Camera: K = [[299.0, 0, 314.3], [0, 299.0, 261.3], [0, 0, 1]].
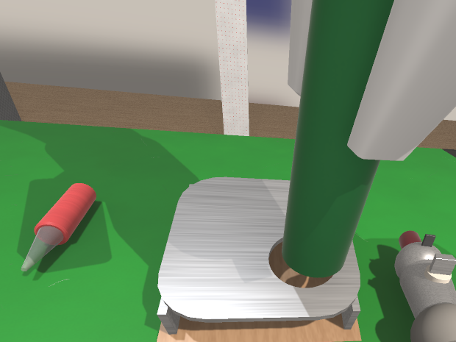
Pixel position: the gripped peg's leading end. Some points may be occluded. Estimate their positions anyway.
[313, 253]

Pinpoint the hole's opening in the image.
[303, 258]

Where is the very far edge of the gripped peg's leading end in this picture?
[317, 232]

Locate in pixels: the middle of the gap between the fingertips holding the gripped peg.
[341, 122]

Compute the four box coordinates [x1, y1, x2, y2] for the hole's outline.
[268, 233, 337, 287]

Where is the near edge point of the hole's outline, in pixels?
[297, 287]

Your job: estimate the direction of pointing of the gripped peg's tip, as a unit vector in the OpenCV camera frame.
[-0.17, 0.68, 0.72]

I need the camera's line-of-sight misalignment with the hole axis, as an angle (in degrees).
39°

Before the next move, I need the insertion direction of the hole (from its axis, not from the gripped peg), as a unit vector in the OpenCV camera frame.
[-0.14, 0.61, 0.78]

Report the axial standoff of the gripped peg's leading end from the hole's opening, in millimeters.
6.1 mm

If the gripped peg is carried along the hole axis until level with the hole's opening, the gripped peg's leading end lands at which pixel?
[311, 262]

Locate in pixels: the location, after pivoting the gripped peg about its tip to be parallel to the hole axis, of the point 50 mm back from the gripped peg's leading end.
[338, 135]

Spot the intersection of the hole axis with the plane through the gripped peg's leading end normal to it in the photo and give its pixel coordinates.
[304, 249]

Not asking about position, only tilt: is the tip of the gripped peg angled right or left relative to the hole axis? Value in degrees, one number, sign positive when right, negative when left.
-1

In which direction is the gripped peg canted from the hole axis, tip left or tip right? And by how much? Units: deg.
Left, 1°

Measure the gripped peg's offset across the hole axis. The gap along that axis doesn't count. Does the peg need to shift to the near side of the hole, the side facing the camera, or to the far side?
far

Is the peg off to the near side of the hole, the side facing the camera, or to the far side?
near

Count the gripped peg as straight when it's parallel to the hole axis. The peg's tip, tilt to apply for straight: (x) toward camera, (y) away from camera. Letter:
y

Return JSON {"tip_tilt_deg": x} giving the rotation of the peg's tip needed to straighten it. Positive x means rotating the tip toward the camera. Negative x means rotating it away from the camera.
{"tip_tilt_deg": -6}
